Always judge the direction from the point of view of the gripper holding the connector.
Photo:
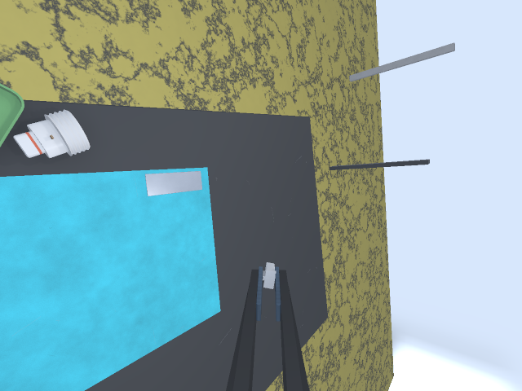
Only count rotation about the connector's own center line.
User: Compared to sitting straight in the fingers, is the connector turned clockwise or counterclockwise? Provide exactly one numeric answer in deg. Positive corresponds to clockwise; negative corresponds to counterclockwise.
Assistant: +9
